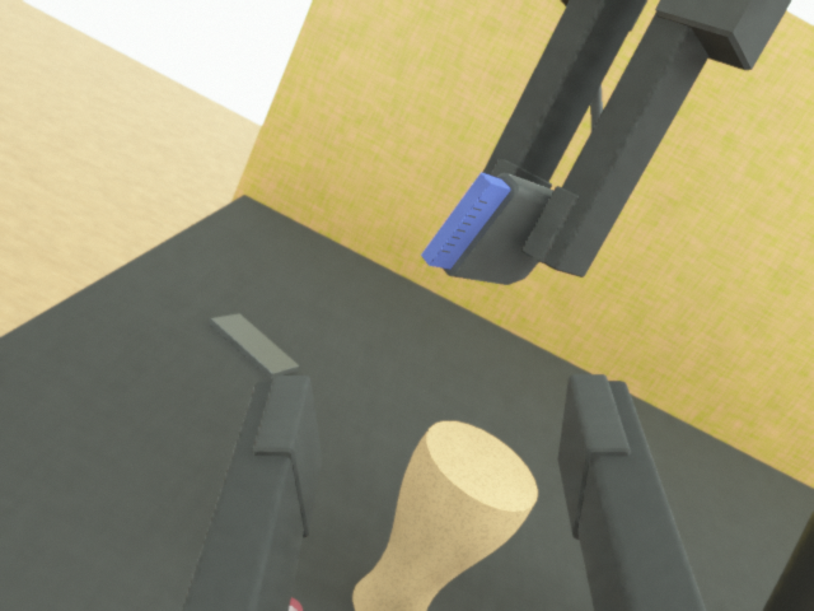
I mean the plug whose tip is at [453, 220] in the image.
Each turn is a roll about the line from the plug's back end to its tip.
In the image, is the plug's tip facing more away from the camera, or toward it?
toward

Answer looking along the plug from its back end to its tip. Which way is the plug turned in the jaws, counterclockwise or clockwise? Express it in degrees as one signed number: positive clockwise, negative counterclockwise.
-15

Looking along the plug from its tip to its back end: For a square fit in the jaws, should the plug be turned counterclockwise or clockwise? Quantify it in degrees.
counterclockwise, 15°

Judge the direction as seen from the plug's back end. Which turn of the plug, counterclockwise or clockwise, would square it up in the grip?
clockwise

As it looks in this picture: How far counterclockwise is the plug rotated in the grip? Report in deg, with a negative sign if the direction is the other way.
-15
